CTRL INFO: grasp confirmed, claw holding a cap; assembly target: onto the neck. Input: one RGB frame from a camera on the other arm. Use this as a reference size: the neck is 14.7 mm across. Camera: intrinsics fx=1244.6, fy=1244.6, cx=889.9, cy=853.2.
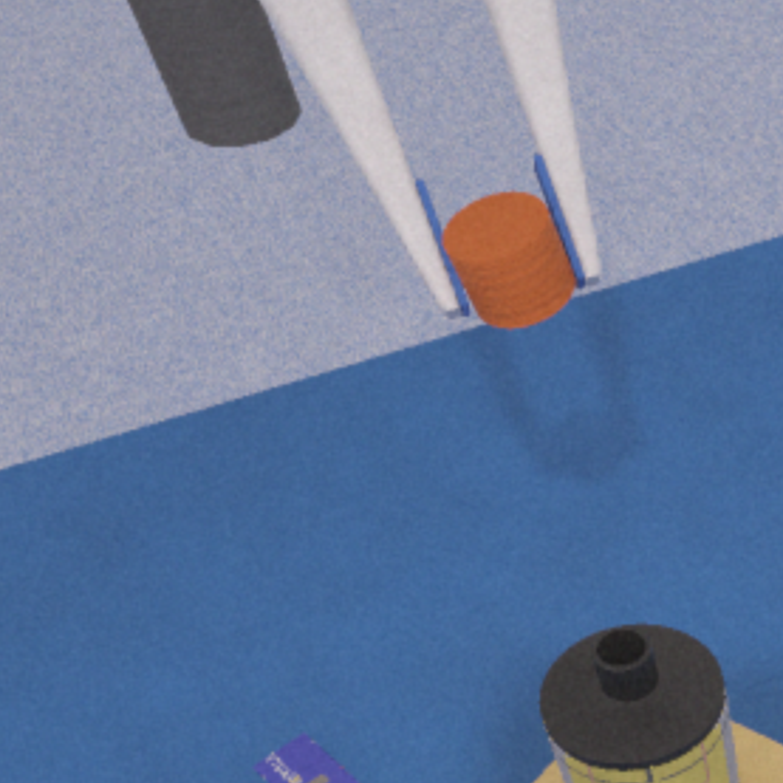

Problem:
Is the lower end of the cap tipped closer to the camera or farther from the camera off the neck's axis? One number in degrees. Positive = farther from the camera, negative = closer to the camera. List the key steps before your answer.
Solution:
If it were straight, the cap would be seen about 59° from end-on
It's seen about 57° from end-on
Its tail end leans 59 - 57 = 2° closer to the camera, so its lower end points farther from the camera
Final answer: 2
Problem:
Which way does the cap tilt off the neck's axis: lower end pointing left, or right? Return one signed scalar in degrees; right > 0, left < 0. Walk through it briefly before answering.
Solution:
Lower end at [525, 294]
10 mm back along its center line: [503, 245]
If it were straight, that would be at [512, 242]
The difference has a component of 9.4 px left
At about 5.68 px/mm, that's 9.4 / 5.68 = 1.7 mm
Its tail end leans asin(1.7 / 10) = 10° that way, so its lower end points right
Final answer: 10
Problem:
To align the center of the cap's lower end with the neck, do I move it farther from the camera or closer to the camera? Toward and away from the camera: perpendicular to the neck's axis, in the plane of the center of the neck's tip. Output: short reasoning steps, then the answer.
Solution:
Lower end at [525, 294], neck at [621, 647]
Gap along the axis ≈ 91.4 mm
Pushed straight on, it lands at [612, 636]
Its miss has a component of 13.3 px farther from the camera
Scale that way ≈ 2.96 px/mm
Offset = 13.3 / 2.96 = 4.5 mm
Final answer: closer
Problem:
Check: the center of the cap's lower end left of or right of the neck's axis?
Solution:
left
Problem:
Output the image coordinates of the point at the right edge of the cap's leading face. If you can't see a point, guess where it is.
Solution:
[575, 277]
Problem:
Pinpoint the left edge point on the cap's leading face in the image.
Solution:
[475, 310]
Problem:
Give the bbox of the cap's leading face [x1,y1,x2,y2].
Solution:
[475, 259, 576, 329]
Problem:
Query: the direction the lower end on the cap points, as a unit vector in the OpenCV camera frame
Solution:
[0.14, 0.48, 0.87]
